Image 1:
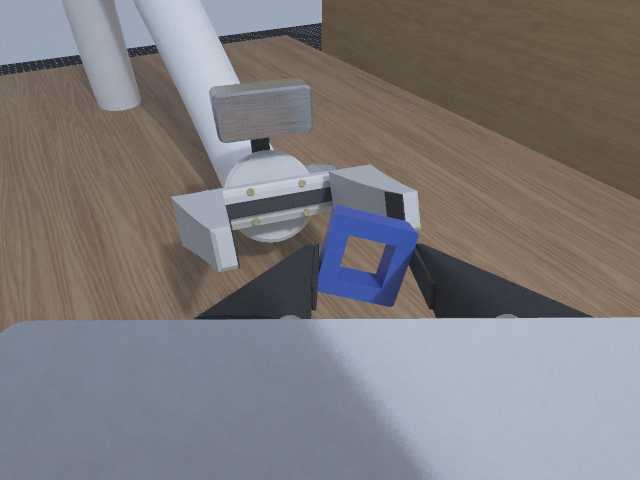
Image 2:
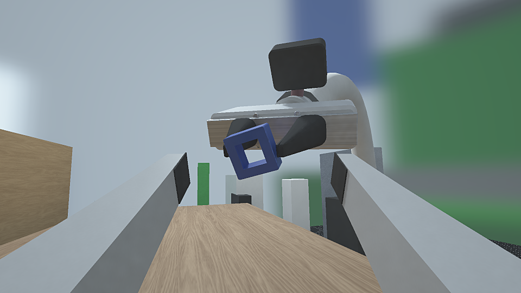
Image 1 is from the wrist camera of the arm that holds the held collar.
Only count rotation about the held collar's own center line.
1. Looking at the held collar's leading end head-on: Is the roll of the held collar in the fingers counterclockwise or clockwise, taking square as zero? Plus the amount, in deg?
Counterclockwise, 15.3°
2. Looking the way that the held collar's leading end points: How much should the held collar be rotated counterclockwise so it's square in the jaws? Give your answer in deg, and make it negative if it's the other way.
15.3
